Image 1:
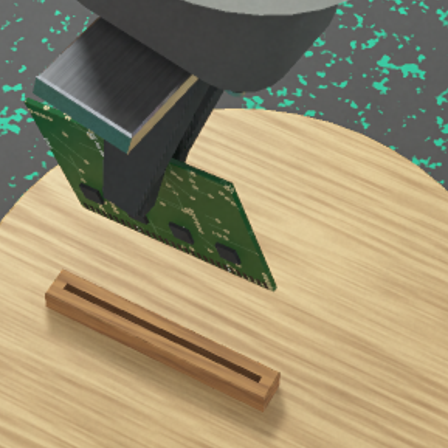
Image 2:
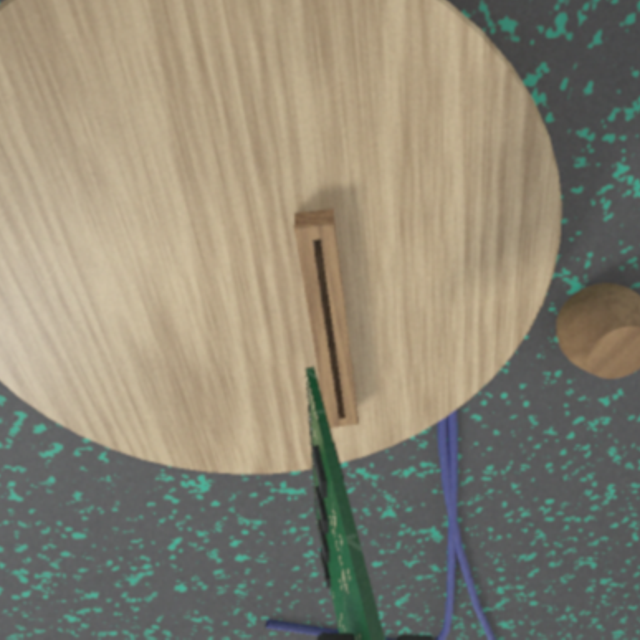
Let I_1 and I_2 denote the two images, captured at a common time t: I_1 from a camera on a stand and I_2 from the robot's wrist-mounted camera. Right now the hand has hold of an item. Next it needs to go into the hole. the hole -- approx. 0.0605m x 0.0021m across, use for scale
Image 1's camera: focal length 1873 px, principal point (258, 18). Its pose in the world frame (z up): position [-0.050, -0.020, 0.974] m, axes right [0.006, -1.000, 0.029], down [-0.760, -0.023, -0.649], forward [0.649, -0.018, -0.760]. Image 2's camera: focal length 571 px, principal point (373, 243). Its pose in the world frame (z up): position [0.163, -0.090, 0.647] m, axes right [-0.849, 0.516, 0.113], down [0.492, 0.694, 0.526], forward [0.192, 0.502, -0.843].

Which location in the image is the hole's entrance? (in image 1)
(161, 332)
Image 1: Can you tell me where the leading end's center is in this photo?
(177, 246)
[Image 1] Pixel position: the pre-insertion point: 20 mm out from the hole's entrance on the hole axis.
(160, 292)
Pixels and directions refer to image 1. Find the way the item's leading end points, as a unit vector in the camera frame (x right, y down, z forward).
[0.21, 0.59, 0.78]
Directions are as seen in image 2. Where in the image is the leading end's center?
(315, 456)
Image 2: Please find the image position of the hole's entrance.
(330, 339)
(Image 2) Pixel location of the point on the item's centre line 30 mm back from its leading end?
(353, 626)
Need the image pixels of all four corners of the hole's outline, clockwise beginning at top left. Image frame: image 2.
(312, 241), (321, 240), (345, 417), (338, 418)
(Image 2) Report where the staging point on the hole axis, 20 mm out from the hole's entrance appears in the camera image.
(335, 397)
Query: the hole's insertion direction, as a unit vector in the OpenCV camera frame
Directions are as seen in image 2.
[-0.11, -0.53, 0.84]
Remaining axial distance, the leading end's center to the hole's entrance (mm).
37.1 mm
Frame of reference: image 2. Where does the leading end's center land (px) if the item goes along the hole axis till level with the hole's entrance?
(311, 333)
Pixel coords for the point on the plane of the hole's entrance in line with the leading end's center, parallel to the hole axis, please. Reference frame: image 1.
(178, 322)
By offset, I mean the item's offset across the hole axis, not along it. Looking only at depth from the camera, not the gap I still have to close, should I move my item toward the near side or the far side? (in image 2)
Toward the far side.
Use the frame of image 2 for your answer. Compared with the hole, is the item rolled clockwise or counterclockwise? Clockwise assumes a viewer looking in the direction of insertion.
clockwise
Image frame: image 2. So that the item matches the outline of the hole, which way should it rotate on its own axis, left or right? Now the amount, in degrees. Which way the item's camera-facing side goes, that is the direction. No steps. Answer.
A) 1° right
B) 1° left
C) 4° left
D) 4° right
C
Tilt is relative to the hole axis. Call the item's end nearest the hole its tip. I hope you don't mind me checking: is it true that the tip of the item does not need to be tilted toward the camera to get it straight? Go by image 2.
Yes
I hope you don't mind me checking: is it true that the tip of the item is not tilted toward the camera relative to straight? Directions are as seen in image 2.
No
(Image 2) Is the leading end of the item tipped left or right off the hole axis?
left
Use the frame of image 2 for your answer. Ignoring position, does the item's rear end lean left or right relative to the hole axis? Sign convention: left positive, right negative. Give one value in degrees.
-10
